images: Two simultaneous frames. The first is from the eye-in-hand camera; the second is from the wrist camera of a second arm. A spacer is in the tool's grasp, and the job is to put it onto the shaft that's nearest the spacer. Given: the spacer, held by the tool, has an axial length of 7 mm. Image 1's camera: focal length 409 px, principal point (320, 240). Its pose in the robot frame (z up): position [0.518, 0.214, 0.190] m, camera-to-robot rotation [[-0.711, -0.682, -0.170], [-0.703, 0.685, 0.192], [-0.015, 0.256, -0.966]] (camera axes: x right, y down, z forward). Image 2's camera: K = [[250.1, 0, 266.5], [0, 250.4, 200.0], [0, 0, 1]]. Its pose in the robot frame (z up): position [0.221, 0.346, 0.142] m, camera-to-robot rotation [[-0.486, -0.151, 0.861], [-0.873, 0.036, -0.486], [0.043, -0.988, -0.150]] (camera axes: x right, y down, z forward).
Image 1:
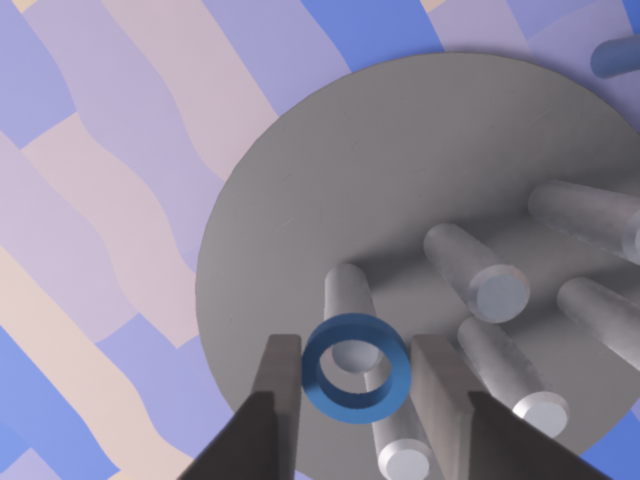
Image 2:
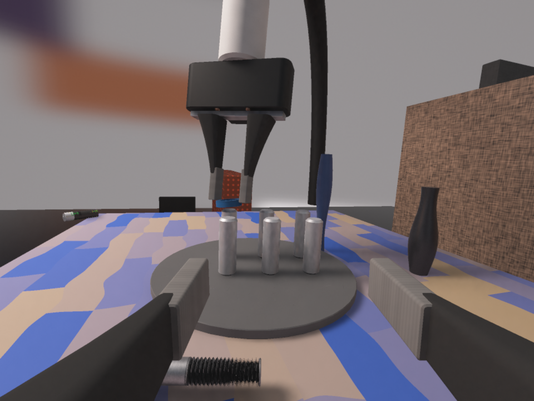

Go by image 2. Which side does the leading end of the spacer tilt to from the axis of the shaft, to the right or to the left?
right
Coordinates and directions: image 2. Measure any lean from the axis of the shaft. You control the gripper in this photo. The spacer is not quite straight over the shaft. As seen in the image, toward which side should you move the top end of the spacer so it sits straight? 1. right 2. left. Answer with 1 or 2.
1
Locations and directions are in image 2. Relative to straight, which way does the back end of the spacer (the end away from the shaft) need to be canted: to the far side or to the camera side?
Camera side
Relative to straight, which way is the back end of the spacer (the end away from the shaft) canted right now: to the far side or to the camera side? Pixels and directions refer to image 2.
Far side
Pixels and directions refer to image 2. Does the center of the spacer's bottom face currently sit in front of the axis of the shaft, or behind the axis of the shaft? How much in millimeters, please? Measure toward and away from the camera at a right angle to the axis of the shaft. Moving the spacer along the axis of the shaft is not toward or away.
0.4 mm in front
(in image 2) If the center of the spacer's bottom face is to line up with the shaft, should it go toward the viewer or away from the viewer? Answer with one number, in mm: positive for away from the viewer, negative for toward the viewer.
0.4
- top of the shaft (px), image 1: (354, 352)
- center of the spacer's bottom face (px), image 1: (355, 361)
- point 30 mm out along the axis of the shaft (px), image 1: (365, 430)
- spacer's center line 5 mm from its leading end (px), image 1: (354, 371)
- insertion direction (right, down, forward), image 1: [0.01, -0.26, 0.97]
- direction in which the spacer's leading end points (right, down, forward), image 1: [0.13, -0.23, 0.96]
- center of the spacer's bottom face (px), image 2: (229, 206)
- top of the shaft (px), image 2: (229, 209)
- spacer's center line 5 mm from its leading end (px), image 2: (228, 201)
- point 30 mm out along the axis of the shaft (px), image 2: (229, 181)
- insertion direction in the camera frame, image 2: [-0.04, 0.99, 0.15]
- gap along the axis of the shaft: 3.6 mm
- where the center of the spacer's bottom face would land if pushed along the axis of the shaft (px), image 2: (229, 209)
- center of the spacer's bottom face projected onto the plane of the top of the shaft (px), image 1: (354, 353)
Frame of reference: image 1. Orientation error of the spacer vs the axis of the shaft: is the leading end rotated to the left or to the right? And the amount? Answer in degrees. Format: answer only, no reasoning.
6° right
